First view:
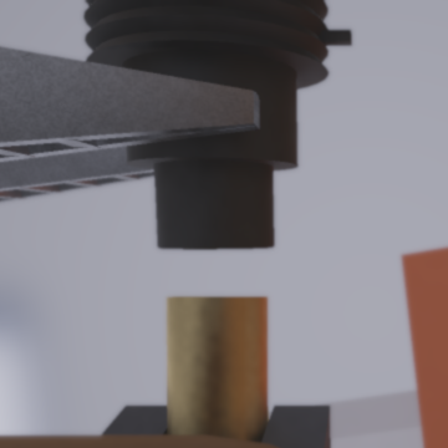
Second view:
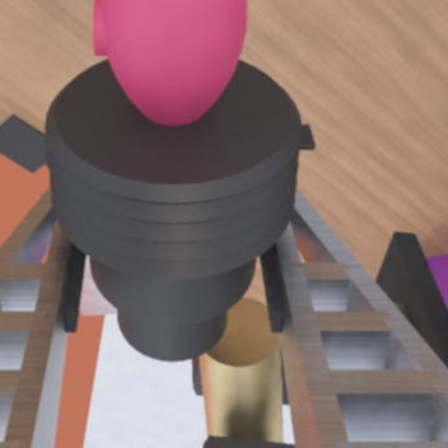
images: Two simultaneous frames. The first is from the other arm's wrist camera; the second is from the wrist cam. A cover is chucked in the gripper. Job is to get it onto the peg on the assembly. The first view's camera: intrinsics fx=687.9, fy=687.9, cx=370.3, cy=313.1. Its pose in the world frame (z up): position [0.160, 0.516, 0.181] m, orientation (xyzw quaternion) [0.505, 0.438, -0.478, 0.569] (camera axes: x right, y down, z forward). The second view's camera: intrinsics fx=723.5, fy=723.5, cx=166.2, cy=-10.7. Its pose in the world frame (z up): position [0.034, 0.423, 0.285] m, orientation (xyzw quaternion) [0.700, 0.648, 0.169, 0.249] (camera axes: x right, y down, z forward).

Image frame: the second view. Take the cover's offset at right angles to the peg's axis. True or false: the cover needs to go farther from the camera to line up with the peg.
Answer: True
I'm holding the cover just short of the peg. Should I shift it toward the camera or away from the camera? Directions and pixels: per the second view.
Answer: I should shift it away from the camera.
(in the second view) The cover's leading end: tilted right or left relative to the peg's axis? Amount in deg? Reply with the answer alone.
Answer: Left, 5 degrees
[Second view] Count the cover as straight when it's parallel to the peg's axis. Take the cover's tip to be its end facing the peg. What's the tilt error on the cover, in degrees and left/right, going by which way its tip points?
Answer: 5° left
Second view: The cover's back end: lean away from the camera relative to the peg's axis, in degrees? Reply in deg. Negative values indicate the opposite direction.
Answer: 0
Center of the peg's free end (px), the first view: (217, 296)
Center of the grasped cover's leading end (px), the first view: (217, 248)
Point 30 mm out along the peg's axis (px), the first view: (216, 90)
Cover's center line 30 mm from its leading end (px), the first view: (211, 57)
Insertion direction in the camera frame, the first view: [0.00, 1.00, 0.03]
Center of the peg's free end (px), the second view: (238, 329)
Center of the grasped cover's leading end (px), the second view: (172, 314)
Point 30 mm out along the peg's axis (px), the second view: (229, 196)
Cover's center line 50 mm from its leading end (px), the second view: (173, 58)
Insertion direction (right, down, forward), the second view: [0.09, 0.90, 0.42]
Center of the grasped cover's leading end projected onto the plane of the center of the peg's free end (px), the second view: (176, 346)
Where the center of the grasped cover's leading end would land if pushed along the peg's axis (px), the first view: (217, 296)
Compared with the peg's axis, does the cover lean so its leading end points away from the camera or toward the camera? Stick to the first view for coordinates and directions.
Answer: Away
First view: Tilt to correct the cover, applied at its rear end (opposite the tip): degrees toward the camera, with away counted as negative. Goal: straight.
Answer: -5°
